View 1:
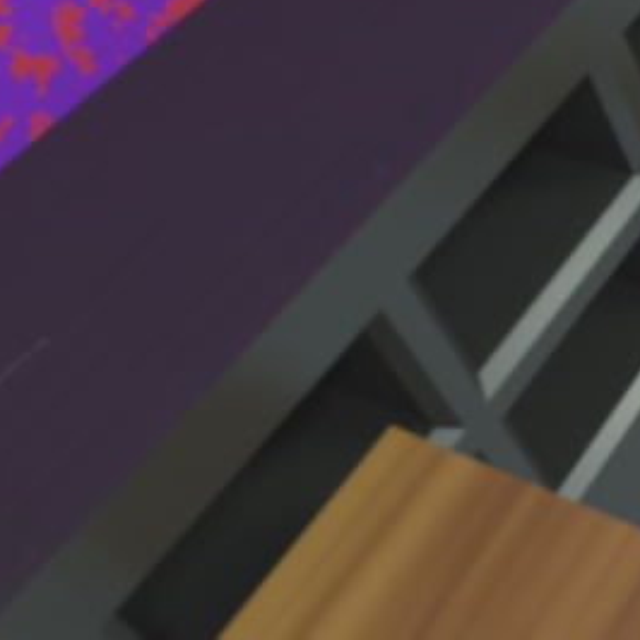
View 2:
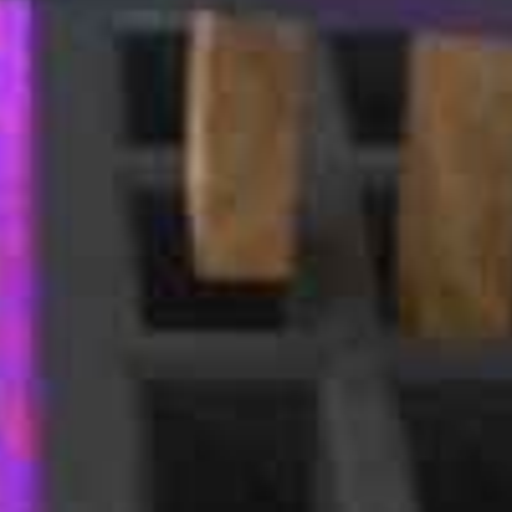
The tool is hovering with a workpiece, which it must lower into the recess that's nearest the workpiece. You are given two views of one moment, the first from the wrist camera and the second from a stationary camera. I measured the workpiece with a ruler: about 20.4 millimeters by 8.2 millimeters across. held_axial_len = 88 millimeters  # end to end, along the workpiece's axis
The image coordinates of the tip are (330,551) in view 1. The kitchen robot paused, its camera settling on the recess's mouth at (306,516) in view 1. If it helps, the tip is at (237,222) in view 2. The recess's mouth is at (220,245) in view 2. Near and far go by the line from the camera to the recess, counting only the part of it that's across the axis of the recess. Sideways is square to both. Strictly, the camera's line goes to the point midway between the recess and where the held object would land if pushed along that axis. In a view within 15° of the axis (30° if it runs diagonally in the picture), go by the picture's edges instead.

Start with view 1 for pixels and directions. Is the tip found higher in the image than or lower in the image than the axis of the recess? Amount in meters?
0.0016 m lower
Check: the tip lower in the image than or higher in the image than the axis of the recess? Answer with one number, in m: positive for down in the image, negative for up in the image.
0.0016
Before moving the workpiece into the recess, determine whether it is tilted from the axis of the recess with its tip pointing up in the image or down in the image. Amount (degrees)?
0.0°
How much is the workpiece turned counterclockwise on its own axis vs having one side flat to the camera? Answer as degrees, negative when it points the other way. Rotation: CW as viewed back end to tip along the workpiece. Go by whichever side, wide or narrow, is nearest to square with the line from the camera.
-13.0
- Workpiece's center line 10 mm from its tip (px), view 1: (415,592)
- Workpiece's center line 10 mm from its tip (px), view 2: (241,128)
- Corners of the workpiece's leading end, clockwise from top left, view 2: (188,168), (273,169), (289,278), (199,278)
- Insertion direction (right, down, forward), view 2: [-0.03, 0.88, 0.47]
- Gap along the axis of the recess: 0.0033 m
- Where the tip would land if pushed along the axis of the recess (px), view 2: (236,252)
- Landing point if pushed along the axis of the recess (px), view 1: (303,538)
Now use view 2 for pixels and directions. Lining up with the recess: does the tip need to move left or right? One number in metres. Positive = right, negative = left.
-0.0015
